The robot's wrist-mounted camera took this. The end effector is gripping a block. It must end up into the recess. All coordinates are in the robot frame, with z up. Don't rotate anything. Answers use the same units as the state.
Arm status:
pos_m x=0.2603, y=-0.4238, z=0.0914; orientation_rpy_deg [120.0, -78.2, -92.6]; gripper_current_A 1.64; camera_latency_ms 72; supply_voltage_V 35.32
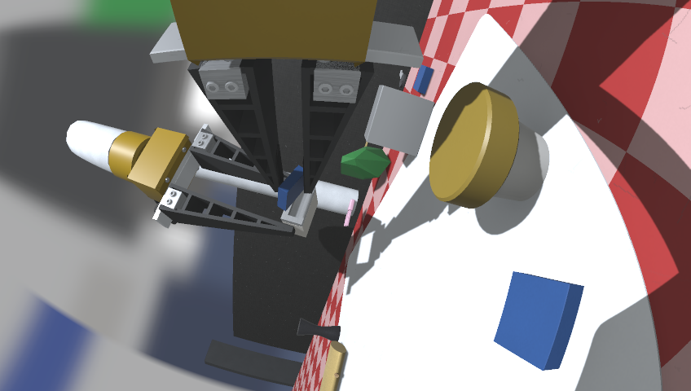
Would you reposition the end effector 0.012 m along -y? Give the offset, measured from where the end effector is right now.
x=0.0000, y=-0.0120, z=0.0000
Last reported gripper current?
1.64 A
